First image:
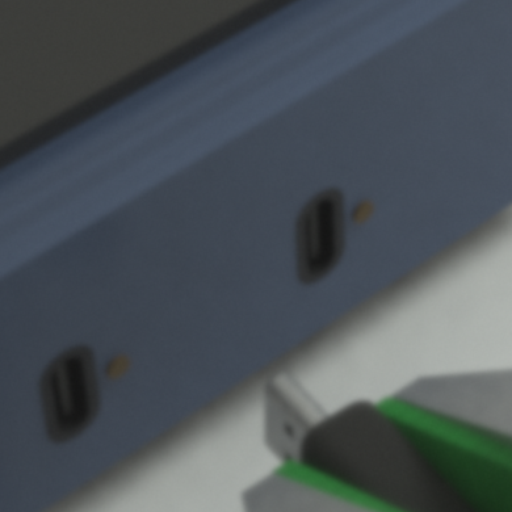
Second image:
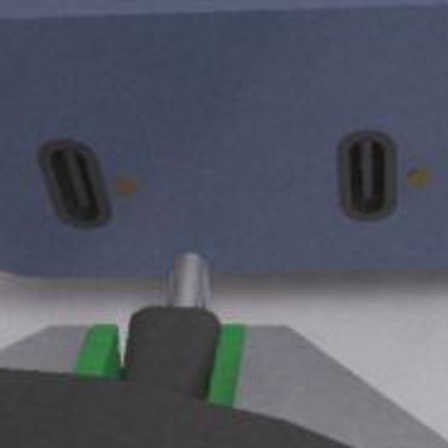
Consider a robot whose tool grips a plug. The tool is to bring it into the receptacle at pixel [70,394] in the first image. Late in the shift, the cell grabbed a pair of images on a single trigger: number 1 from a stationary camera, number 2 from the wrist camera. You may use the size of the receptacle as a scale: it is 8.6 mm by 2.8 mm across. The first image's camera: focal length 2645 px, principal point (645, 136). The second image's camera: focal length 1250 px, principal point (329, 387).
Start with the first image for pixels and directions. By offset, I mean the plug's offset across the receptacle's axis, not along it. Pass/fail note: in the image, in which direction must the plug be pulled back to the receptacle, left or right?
Left
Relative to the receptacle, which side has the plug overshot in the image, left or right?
Right
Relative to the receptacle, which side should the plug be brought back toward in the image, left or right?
Left
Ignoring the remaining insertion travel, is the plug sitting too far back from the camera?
Yes.
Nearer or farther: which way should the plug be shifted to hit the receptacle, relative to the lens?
Nearer
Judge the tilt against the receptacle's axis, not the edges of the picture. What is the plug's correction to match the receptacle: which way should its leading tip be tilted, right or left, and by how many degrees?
Left, 2.2 degrees
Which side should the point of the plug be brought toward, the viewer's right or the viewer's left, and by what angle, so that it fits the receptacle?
The viewer's left, 2.2°
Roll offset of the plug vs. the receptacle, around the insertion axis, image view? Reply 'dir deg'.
cw 2.3
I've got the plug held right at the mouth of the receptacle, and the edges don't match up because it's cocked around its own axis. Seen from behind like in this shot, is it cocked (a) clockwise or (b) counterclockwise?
a
